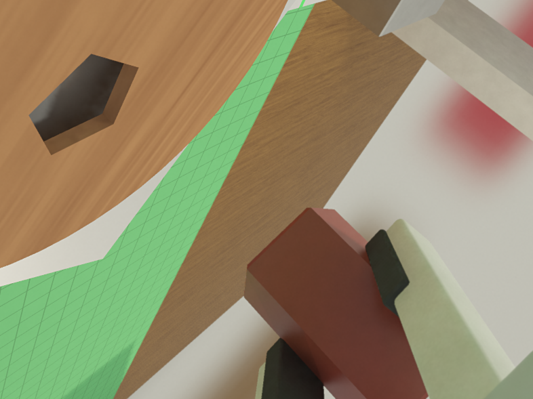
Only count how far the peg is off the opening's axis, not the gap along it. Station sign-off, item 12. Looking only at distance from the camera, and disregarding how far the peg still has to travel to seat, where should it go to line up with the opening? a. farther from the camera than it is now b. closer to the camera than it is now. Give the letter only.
b
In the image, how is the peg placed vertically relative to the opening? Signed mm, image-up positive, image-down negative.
+7.9 mm
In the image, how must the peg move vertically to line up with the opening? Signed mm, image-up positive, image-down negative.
-7.9 mm
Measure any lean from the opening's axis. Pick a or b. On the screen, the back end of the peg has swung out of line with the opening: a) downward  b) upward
a
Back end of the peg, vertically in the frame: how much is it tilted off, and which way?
4°, down
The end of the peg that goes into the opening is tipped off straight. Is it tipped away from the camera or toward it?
away
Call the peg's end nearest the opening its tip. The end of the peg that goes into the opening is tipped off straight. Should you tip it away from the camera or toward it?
toward
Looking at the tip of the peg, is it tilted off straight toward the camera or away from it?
Away
